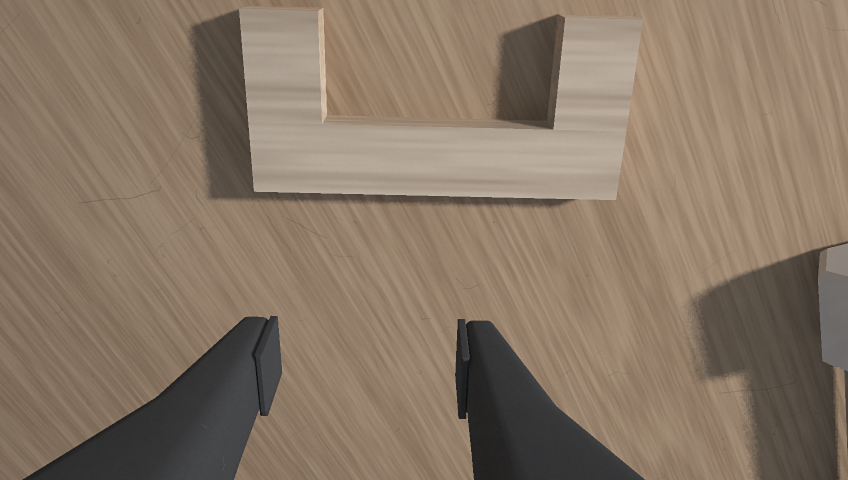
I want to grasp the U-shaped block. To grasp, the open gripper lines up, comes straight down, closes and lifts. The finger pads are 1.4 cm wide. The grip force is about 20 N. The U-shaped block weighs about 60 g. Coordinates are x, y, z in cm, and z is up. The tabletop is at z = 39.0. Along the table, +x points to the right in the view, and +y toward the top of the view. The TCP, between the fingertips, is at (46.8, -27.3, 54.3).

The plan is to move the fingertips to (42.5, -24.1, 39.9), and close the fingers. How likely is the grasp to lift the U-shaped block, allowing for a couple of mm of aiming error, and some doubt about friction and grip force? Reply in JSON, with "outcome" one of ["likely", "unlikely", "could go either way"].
{"outcome": "likely"}

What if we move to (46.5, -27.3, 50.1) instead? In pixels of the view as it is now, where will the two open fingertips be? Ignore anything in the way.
(301, 259) and (440, 261)
